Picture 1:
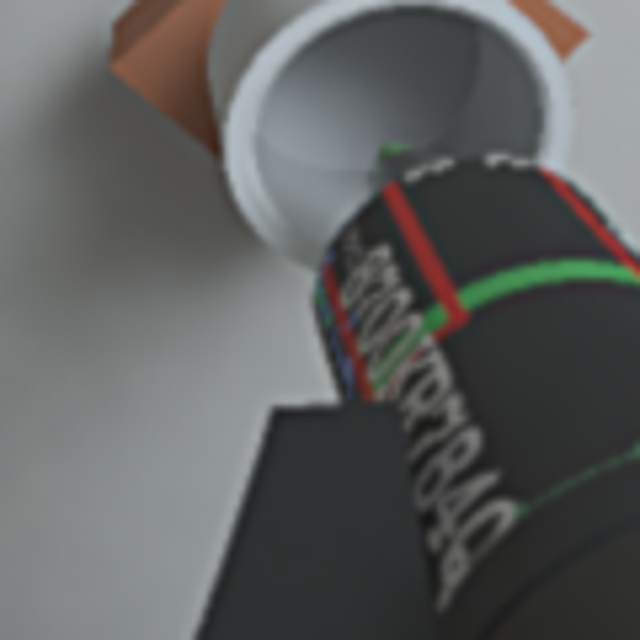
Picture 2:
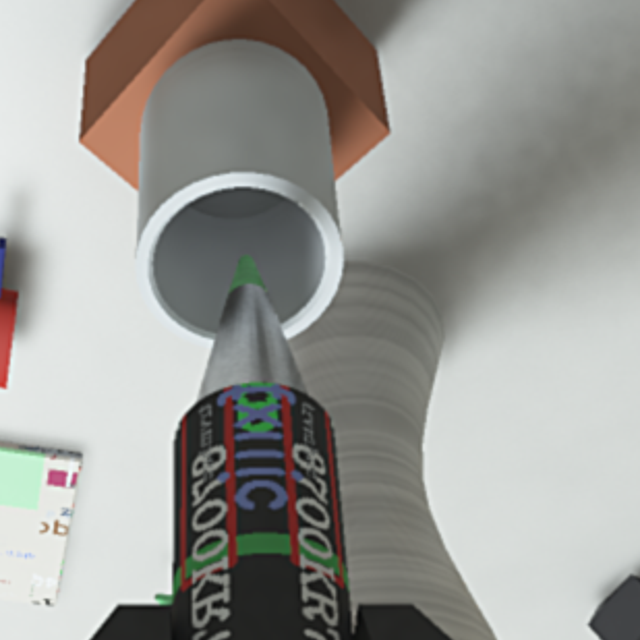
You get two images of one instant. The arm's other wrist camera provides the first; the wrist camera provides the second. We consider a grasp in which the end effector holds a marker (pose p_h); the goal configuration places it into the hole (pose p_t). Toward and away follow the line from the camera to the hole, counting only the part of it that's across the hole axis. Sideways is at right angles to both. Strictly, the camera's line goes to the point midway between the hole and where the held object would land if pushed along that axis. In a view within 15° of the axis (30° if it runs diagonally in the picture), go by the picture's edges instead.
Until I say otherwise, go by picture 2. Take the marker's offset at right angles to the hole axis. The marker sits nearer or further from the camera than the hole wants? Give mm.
Nearer, 1 mm.
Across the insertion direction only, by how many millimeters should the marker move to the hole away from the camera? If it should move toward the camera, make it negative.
+1 mm
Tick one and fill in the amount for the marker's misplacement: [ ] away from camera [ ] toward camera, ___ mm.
Toward camera, 1 mm
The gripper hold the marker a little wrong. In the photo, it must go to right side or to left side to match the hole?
Left side
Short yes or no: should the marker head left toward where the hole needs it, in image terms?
Yes
